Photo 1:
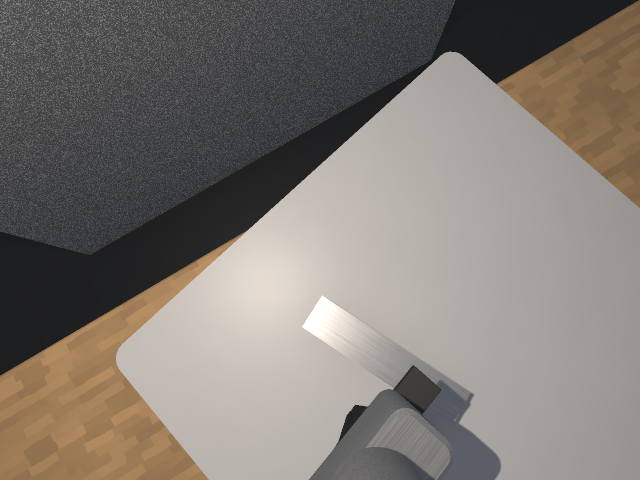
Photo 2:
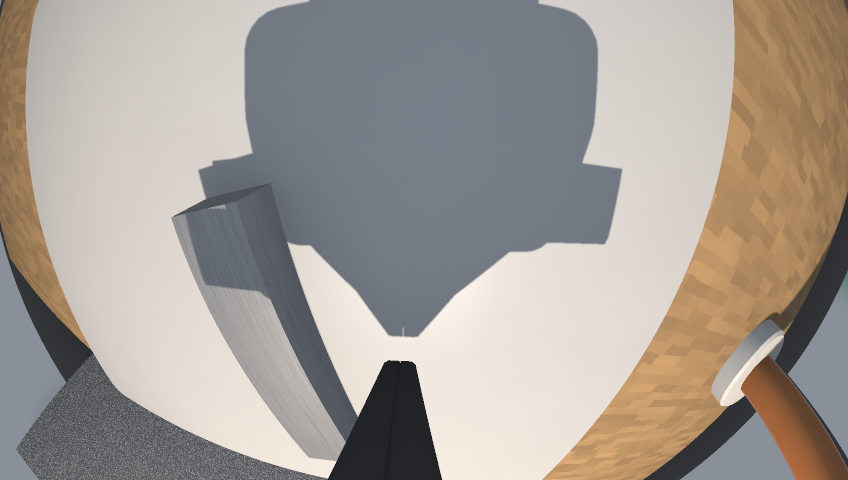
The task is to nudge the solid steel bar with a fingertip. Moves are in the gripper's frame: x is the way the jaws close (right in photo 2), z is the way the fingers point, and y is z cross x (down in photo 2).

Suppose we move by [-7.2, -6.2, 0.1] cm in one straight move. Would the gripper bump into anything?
Yes
